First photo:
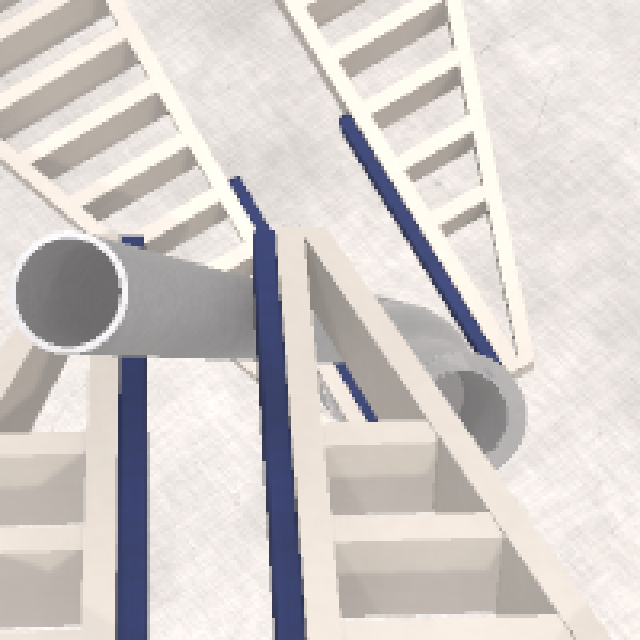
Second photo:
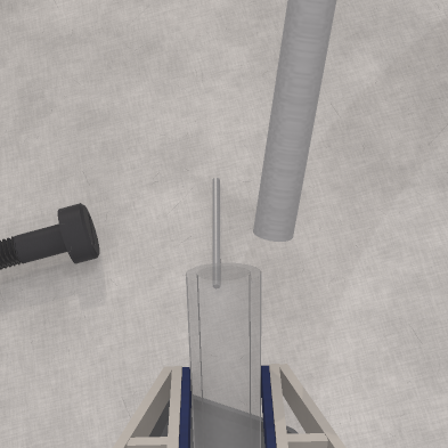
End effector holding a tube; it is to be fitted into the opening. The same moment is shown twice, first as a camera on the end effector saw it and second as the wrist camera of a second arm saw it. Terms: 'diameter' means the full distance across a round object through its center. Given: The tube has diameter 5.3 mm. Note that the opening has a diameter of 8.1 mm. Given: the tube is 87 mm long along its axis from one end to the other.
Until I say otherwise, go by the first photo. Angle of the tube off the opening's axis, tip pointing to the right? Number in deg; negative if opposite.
11

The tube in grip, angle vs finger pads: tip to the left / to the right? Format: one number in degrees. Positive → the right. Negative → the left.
11

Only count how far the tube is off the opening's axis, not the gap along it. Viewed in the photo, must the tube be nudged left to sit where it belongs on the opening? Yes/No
No

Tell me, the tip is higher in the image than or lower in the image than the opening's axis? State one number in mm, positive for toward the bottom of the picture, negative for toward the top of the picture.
-7.8

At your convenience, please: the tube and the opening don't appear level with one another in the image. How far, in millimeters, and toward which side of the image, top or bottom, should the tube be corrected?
Toward the bottom, 7.8 mm

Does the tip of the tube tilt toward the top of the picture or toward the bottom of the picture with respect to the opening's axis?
down

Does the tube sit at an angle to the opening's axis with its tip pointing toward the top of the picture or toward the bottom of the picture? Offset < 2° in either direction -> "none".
down

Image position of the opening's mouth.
(462, 416)

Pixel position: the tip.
(333, 332)

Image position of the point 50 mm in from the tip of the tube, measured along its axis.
(226, 316)

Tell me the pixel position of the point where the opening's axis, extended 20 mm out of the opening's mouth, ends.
(494, 436)

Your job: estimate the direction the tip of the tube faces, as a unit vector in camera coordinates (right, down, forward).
[0.20, 0.04, 0.98]

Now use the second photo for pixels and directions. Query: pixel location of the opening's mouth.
(223, 272)

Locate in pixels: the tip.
(273, 233)

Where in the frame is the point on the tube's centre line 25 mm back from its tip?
(308, 19)

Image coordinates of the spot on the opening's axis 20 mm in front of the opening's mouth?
(220, 132)

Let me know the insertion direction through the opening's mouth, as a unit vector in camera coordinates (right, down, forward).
[0.02, 0.89, 0.45]

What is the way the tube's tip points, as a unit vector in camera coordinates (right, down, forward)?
[-0.12, 0.81, 0.57]

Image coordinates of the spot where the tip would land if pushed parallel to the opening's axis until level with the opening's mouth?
(272, 298)

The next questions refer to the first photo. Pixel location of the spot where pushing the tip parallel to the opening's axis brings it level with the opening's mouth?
(326, 328)

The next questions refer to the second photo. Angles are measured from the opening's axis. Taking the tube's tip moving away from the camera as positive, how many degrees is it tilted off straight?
8°
